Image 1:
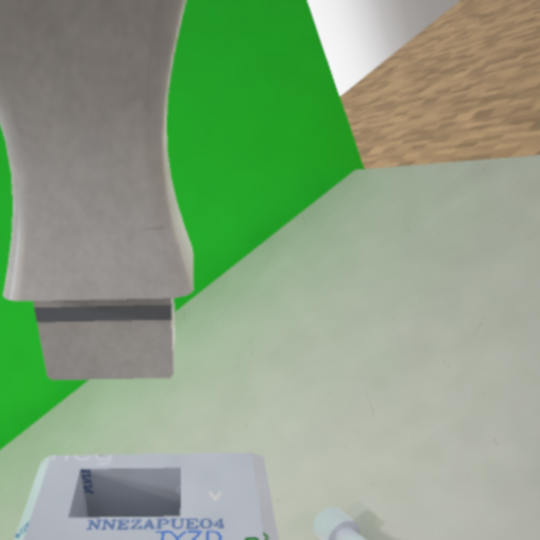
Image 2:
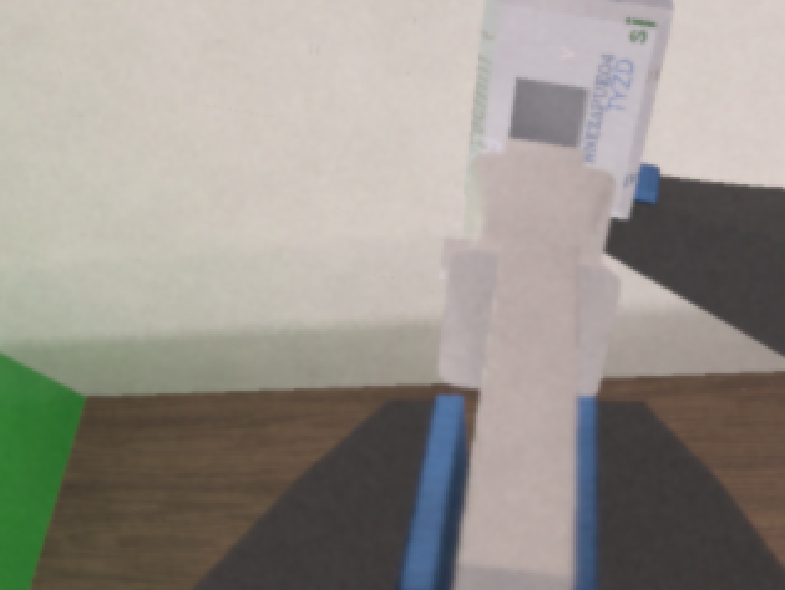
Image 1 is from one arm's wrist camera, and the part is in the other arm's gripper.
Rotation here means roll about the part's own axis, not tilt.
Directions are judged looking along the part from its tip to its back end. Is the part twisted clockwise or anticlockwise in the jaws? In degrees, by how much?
anticlockwise, 10°
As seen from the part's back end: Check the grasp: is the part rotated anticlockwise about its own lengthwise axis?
no
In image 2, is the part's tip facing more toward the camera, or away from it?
away
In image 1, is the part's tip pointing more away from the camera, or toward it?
away
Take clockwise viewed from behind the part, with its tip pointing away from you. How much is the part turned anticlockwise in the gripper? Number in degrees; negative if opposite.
-10
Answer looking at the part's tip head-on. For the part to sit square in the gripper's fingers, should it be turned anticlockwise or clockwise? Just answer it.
clockwise
